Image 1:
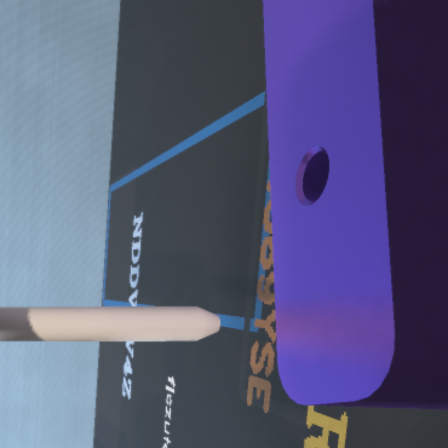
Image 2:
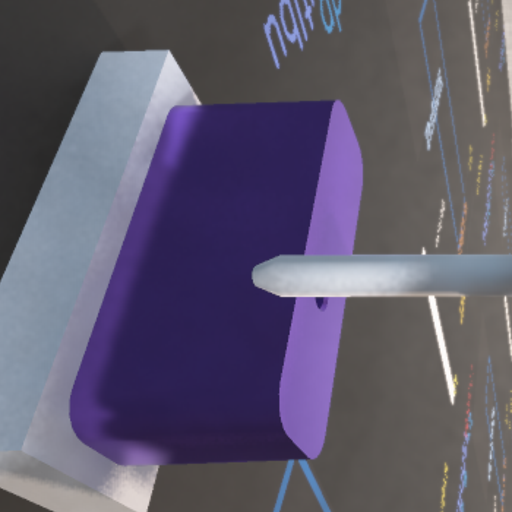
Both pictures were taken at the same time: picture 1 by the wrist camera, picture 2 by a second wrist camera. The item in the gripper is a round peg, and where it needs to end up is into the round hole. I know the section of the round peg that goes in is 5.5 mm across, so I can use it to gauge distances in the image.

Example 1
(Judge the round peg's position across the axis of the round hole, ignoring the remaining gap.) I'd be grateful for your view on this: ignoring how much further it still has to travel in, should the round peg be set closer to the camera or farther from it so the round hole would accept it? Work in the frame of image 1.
closer
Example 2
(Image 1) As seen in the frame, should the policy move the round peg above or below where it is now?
Above
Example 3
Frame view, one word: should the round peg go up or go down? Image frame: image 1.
up
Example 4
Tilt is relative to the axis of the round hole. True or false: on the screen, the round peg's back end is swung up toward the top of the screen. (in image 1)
False
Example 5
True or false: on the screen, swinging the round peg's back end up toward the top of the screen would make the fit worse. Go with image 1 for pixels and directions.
False
